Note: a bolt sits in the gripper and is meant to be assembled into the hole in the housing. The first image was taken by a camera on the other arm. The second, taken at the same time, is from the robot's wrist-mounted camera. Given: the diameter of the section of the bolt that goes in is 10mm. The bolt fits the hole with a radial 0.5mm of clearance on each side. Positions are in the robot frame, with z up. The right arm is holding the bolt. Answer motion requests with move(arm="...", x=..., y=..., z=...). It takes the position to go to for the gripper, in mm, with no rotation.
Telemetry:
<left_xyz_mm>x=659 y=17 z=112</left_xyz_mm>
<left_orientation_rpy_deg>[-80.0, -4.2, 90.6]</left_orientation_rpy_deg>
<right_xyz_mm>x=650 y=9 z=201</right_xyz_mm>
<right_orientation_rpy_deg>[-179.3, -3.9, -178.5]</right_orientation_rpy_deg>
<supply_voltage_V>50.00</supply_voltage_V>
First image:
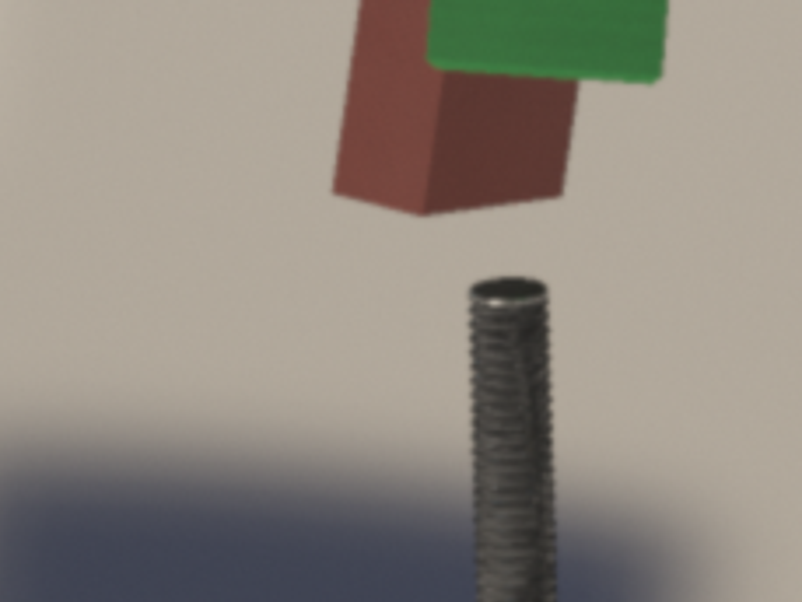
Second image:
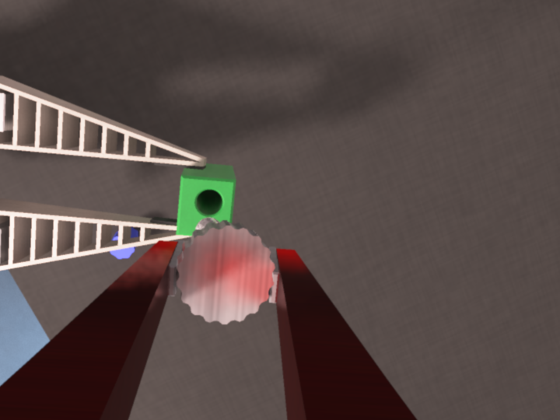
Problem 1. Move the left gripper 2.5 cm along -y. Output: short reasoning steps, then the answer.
Now at x=659 y=17 z=112
Move by x=0 y=-25 z=0
x: 659 + 0 = 659
y: 17 - 25 = -8
z: 112 + 0 = 112
=> move(arm="left", x=659, y=-8, z=112)
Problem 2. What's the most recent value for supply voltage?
50.00 V
